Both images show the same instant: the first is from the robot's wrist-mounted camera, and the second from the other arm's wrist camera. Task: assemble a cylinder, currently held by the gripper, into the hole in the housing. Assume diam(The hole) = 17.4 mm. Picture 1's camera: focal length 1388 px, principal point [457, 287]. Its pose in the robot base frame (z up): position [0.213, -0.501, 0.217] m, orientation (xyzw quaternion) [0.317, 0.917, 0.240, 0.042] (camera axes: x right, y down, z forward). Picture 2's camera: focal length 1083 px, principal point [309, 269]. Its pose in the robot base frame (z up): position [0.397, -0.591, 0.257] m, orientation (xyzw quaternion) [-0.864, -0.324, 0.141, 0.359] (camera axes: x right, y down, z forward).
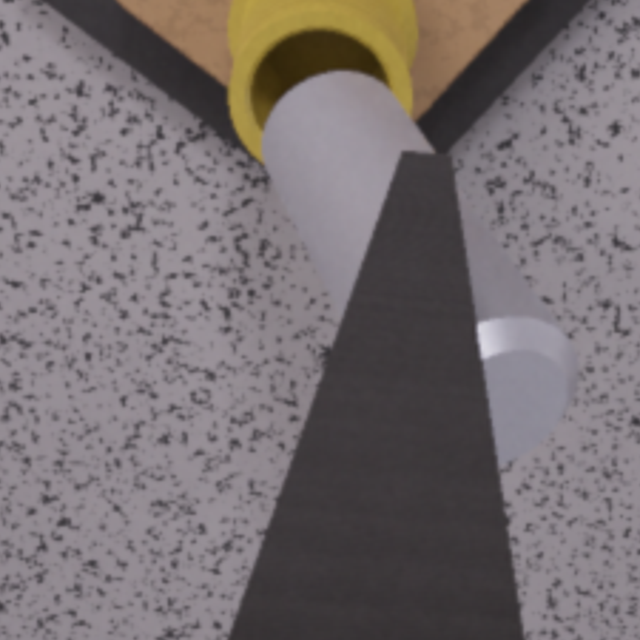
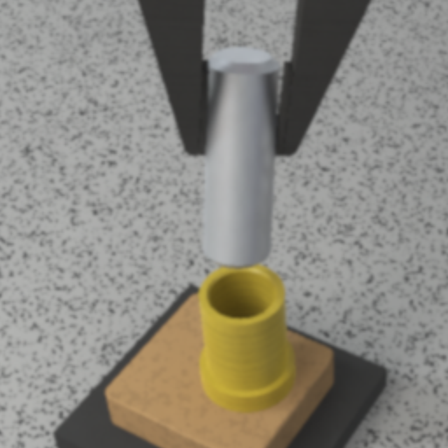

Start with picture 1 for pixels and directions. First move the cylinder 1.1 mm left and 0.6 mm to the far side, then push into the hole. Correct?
Not yet. Tilt the cylinder's rear end 17° left and 7° to the near side, pivoting on its tip. Then make that move, and push it straight in.
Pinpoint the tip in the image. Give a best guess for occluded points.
[329, 131]
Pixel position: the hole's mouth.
[321, 100]
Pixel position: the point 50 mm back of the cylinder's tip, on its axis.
[489, 394]
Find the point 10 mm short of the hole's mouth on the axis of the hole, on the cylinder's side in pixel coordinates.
[320, 129]
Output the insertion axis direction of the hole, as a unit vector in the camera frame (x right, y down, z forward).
[-0.08, -0.47, 0.88]
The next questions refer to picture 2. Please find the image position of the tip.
[236, 257]
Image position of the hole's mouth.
[242, 292]
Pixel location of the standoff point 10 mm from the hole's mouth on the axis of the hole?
[239, 265]
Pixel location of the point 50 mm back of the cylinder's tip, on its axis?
[243, 65]
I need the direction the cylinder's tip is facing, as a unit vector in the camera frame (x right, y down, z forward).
[-0.06, 0.89, 0.45]
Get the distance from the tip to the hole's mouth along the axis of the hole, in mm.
11.8 mm
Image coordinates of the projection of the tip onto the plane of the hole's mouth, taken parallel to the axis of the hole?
[239, 290]
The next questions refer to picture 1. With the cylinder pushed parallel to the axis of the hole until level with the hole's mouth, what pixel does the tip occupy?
[329, 95]
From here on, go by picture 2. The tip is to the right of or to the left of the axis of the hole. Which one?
left
